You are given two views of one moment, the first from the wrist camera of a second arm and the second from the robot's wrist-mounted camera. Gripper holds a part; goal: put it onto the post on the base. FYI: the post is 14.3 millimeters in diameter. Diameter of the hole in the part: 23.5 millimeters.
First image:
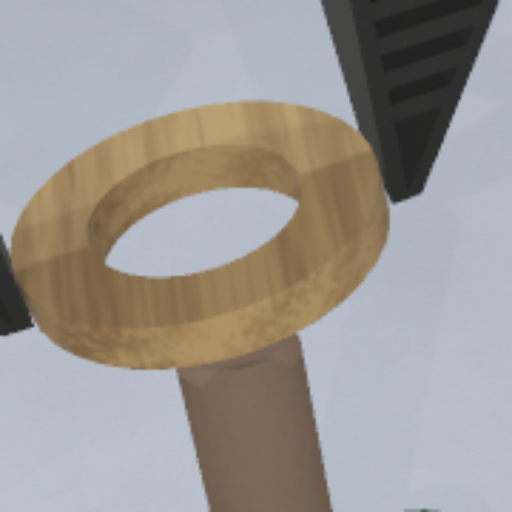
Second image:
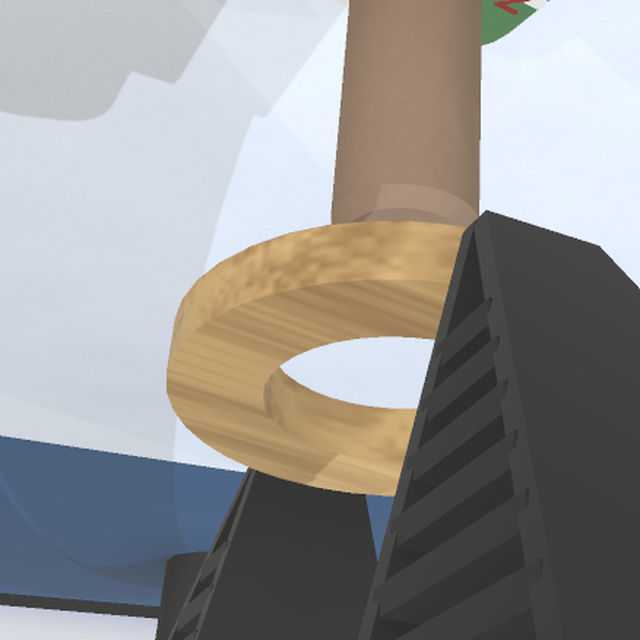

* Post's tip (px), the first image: (235,341)
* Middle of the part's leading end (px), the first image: (208,252)
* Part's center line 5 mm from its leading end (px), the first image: (195,213)
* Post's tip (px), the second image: (404,237)
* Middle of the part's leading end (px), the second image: (399,348)
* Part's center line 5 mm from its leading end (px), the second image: (397,399)
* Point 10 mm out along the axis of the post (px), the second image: (399,333)
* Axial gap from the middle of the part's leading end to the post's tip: 12.0 mm
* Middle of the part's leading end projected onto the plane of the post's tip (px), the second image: (404,232)
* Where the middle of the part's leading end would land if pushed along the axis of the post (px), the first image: (228,344)
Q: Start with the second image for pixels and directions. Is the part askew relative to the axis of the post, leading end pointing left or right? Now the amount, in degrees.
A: 1° left
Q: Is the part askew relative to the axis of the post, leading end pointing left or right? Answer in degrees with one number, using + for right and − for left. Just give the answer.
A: -1
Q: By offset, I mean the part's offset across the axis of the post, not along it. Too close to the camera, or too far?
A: Too close.
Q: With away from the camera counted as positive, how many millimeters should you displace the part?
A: 1.0 mm
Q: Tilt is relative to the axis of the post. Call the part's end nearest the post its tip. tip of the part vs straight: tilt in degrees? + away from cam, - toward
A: +6°
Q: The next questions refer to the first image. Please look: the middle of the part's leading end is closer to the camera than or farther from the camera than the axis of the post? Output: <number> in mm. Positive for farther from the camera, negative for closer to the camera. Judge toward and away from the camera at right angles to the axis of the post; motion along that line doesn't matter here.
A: -0.5
